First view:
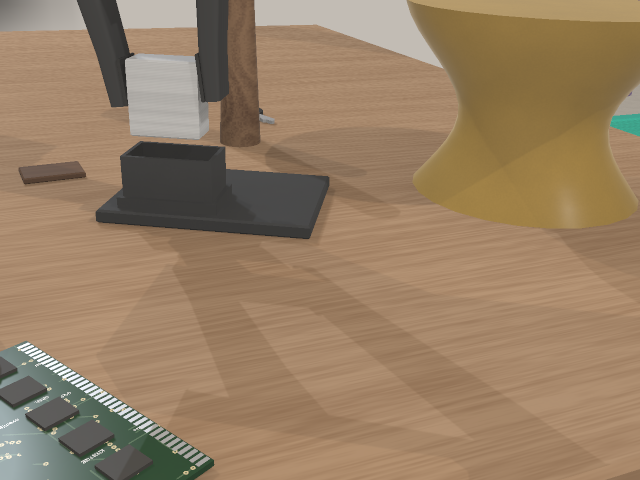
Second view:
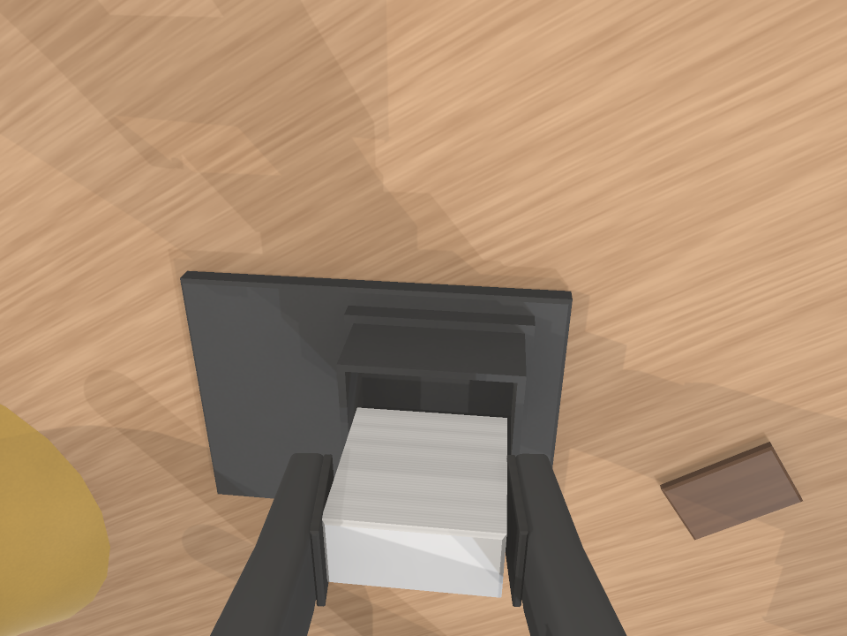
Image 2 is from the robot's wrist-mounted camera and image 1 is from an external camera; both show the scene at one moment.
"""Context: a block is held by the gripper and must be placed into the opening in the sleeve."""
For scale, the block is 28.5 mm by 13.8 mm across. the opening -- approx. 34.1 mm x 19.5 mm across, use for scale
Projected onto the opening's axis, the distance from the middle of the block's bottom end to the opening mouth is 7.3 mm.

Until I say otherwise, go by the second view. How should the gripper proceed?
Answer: It's lined up and straight, so slide it straight in.

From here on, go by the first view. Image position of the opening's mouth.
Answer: [174, 151]

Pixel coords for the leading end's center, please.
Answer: [170, 133]

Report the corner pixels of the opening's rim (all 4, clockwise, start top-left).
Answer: [125, 155], [142, 142], [220, 147], [208, 161]

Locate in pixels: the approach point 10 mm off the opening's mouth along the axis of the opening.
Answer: [172, 127]

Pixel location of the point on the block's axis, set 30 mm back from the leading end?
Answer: [166, 59]

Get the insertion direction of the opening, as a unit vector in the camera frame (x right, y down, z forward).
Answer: [-0.03, 0.92, 0.40]

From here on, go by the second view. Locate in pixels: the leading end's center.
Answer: [431, 439]

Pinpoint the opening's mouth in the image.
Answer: [429, 417]

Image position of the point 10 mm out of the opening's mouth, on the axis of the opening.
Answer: [424, 448]

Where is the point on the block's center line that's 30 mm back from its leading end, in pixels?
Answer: [412, 559]

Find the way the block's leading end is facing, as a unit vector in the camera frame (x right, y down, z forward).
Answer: [0.11, -0.47, 0.88]

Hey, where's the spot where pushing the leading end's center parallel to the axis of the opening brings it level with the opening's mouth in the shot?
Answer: [435, 417]

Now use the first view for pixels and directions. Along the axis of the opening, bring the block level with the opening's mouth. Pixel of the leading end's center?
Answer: [171, 151]

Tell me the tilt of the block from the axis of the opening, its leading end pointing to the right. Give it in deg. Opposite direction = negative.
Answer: 0
